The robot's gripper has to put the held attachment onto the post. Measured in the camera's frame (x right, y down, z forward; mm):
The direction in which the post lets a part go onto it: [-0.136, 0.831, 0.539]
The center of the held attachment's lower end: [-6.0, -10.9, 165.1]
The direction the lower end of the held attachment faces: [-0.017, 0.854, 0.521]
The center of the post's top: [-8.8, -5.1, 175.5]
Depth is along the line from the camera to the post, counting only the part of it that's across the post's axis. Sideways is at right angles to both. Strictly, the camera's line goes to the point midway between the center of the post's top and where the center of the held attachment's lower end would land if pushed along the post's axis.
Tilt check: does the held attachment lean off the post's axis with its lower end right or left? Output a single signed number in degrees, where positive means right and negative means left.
+7
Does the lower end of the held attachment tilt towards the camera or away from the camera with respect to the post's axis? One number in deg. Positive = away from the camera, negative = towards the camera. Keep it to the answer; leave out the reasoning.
-1
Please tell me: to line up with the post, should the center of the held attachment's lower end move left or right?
left
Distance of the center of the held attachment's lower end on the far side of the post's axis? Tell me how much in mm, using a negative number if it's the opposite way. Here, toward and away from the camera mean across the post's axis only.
-5.5
